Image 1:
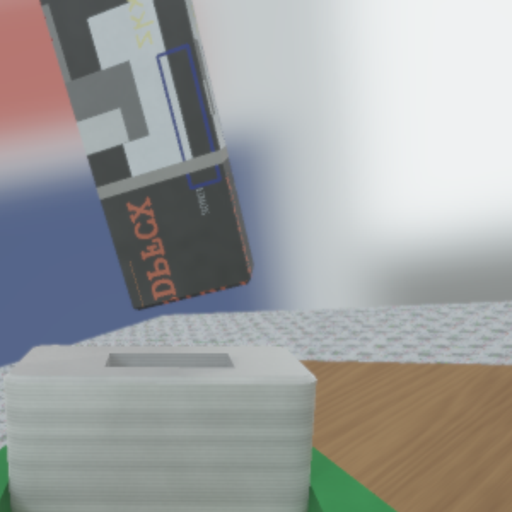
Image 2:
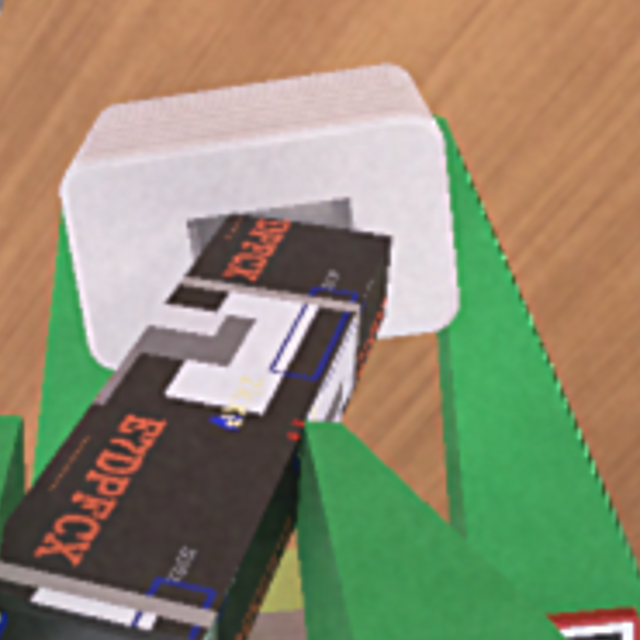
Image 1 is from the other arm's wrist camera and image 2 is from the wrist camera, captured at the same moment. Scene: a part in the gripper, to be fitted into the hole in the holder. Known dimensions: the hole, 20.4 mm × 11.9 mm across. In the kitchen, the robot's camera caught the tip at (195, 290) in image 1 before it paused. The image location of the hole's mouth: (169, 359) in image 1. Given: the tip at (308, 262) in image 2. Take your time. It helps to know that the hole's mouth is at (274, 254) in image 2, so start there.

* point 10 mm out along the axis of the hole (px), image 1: (169, 298)
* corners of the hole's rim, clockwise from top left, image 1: (109, 353), (227, 353), (235, 367), (104, 367)
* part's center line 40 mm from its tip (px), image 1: (123, 23)
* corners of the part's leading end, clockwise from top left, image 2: (237, 216), (387, 237), (380, 308), (234, 285)
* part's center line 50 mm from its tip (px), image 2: (172, 502)
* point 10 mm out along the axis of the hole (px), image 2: (274, 278)
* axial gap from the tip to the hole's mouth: 11 mm
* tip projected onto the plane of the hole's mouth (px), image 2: (306, 235)
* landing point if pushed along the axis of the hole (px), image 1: (194, 357)
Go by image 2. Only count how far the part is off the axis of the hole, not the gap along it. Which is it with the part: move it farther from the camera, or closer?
Move it farther from the camera, 2 mm.
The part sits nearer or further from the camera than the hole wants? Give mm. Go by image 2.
Nearer, 2 mm.
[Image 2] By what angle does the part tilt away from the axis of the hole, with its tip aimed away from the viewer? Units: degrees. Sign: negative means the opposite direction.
-8
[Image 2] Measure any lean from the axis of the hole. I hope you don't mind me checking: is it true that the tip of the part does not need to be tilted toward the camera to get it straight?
Yes
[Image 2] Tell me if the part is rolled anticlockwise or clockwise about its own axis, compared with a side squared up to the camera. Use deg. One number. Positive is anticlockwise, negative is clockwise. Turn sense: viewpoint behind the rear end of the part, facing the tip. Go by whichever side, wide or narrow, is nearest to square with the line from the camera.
23
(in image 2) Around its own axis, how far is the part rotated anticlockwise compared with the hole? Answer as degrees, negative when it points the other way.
-11
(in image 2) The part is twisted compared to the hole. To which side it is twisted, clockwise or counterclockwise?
Clockwise
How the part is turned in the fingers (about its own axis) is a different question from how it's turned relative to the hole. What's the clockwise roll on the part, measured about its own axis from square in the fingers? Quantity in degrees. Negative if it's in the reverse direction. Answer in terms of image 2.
-1
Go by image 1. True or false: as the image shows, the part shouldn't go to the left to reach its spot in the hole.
False
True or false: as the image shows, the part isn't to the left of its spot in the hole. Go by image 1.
True
